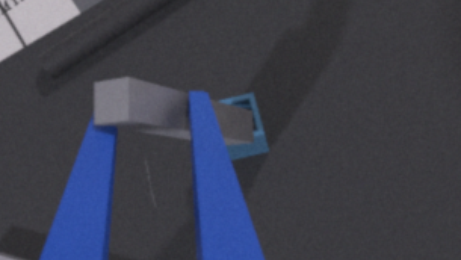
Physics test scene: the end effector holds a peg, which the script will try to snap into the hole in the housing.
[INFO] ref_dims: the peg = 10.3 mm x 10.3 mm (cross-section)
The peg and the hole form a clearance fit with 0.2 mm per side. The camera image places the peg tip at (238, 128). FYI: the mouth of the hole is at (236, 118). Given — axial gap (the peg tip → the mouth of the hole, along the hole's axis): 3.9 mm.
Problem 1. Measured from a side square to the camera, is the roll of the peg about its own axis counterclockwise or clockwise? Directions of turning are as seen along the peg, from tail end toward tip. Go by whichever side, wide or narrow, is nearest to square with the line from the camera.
counterclockwise
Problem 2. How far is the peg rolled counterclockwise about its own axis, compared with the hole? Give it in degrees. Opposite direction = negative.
-12
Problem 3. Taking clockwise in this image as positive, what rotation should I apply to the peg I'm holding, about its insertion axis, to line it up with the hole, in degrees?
-12°
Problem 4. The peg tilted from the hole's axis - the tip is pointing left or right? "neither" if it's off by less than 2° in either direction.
right
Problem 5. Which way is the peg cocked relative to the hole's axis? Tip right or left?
right
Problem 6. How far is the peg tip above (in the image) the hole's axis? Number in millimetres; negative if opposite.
-4.2
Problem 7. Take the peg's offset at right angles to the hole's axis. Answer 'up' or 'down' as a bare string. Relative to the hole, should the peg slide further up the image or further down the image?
up
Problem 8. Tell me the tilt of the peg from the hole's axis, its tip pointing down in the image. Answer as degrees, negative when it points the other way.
-4
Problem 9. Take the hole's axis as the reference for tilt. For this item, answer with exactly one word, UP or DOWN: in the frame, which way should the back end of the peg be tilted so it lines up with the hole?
UP
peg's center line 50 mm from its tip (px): (151, 109)
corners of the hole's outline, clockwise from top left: (217, 106), (248, 99), (256, 129), (225, 137)
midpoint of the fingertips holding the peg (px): (154, 97)
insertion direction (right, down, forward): [0.24, 0.31, 0.92]
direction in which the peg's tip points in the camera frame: [0.58, 0.20, 0.79]
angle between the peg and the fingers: 55°
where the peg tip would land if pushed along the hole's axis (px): (239, 130)
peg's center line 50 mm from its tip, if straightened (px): (219, 89)
